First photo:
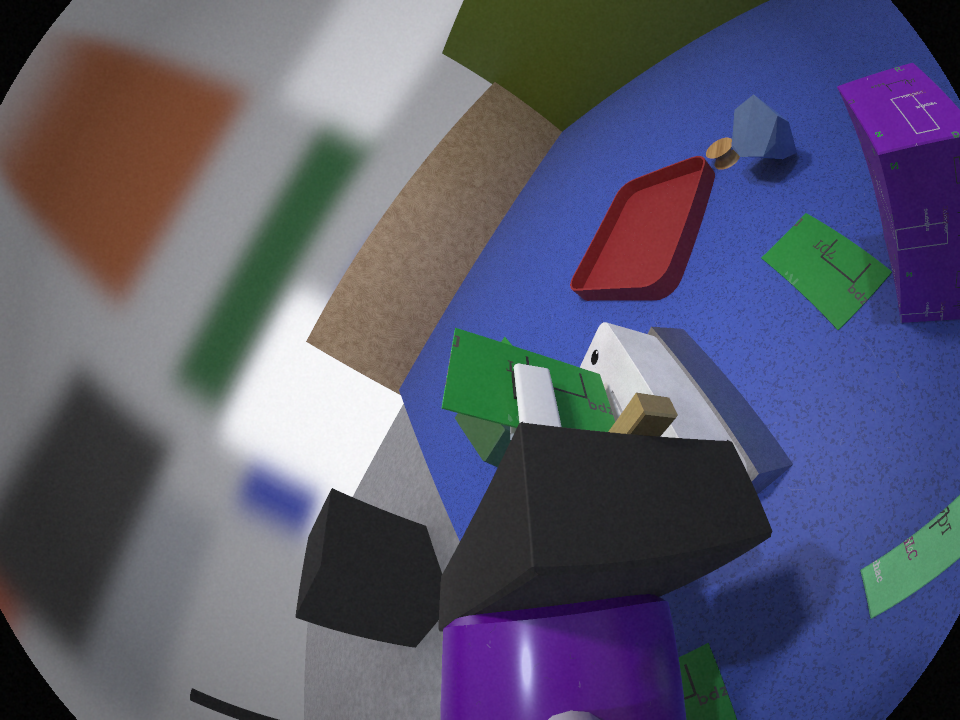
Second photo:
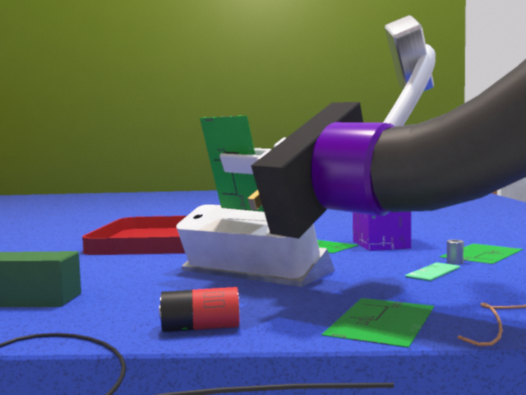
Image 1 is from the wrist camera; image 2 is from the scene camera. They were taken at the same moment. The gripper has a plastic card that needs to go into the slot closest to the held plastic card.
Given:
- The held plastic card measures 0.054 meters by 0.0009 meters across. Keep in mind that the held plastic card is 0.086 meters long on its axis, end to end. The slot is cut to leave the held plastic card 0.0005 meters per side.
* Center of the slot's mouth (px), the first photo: (627, 424)
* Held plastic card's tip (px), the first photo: (611, 409)
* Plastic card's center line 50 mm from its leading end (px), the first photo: (524, 384)
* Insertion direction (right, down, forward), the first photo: [0.97, 0.20, 0.15]
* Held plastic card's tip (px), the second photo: (243, 210)
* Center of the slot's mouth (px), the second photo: (252, 220)
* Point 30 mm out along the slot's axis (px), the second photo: (244, 190)
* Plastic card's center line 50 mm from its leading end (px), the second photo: (231, 157)
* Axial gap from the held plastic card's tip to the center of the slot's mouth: 8.6 mm
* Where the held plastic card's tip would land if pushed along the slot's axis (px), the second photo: (245, 218)
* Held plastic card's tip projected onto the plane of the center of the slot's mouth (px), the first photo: (624, 411)
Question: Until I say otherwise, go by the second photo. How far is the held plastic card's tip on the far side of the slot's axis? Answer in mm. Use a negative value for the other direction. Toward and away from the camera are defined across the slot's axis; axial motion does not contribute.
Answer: 6.4
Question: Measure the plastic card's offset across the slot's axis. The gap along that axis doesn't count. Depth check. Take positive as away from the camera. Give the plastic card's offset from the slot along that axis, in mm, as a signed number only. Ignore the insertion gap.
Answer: +6.4
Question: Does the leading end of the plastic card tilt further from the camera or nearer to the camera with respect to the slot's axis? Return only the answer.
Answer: Nearer
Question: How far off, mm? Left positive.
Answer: 5.3 mm
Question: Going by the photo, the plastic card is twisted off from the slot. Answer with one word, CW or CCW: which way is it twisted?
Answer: CW
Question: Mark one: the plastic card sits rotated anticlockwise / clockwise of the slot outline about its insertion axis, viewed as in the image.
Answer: clockwise
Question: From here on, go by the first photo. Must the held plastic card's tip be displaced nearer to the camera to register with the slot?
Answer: Yes
